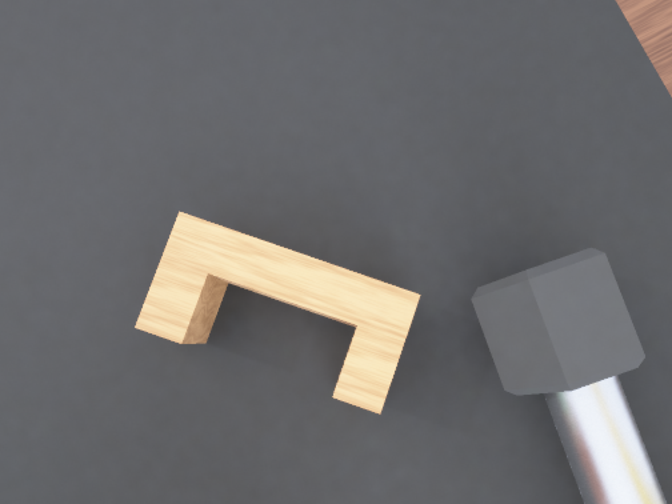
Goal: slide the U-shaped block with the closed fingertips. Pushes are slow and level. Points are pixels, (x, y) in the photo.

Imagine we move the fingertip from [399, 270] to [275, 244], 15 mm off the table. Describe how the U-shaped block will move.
It slides along with almost no turn.
